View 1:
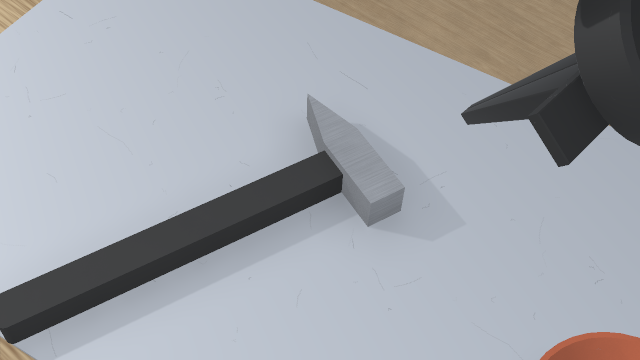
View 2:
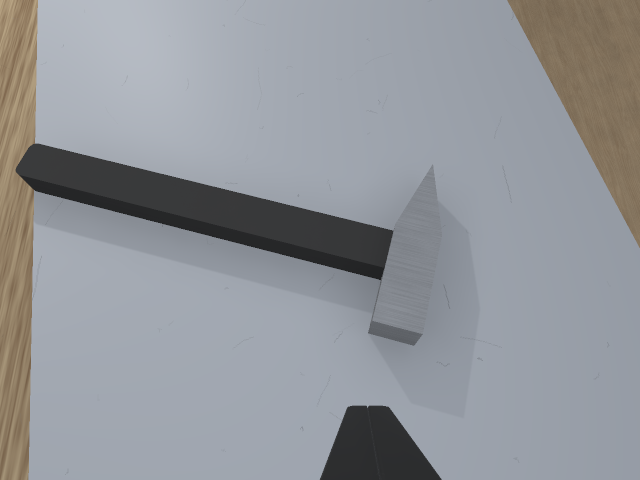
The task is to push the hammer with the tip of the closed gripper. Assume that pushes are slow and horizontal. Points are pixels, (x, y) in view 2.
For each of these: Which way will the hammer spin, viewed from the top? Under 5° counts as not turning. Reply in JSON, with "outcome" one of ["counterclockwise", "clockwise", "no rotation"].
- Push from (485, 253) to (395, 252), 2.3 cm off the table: {"outcome": "no rotation"}
